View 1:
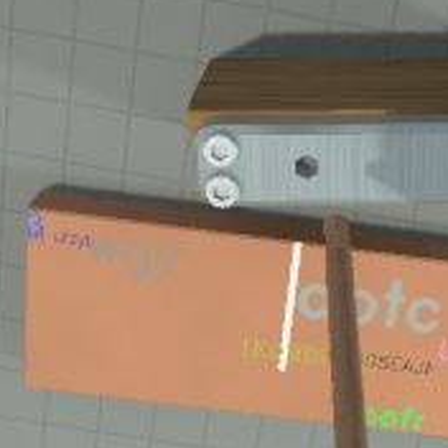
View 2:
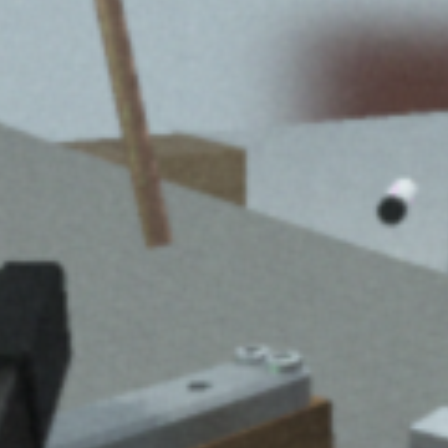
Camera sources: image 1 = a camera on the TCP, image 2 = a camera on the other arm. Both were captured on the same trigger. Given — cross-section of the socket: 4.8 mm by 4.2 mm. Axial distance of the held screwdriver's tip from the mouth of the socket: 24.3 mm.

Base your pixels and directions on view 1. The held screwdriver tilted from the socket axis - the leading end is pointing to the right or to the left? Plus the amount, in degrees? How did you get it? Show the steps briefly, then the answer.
Leading end at [336, 223]
50 mm back along its center line: [350, 432]
If it were straight, that would be at [340, 376]
The difference has a component of 10.9 px to the right
At about 7.51 px/mm, that's 10.9 / 7.51 = 1.5 mm
Its rear end leans asin(1.5 / 50) = 2° that way, so its leading end points to the left
Answer: 2° left
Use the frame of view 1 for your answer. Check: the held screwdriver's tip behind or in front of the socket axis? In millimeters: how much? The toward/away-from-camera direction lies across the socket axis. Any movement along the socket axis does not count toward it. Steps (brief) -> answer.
View 1: leading end at [336, 223], socket at [306, 167]
View 2: leading end at [159, 246], socket at [199, 386]
Let g be the gap along the axis, d the offset away from view 1's camera, and s the offset to the right in view 1
s ≈ 5.1 mm
In view 1 it looks 8.9 mm out along the axis: 0.35 g + 0.94 d - 0.03 s = 8.9
In view 2 it looks 22.5 mm out along the axis: 0.96 g + 0.23 d - 0.18 s = 22.5
Solving: g = 24.2 mm, d = 0.6 mm
Answer: 0.6 mm behind
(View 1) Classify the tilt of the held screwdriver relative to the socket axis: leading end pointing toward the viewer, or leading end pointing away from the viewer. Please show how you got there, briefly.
If it were straight, the held screwdriver would be seen about 23° from end-on
It's seen about 34° from end-on
Its rear end leans 34 - 23 = 11° away from the viewer, so its leading end points toward the viewer
Answer: Toward
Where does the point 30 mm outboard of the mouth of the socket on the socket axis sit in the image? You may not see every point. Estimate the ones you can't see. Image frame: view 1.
[305, 234]
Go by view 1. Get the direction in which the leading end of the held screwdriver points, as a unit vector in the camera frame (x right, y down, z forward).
[-0.03, -0.70, 0.72]
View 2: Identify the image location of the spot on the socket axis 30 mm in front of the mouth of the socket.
[184, 206]
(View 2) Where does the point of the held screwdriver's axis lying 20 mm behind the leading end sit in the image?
[133, 122]
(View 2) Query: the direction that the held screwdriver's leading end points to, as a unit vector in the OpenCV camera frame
[0.22, 0.97, -0.11]
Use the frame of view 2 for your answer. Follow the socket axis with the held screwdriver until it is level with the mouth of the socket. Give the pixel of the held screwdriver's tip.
[172, 393]
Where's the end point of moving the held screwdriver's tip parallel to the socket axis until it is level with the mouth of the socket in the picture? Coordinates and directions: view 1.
[334, 170]
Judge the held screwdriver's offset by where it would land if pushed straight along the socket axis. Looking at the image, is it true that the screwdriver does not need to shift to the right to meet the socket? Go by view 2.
No
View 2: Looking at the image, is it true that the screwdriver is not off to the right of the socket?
Yes
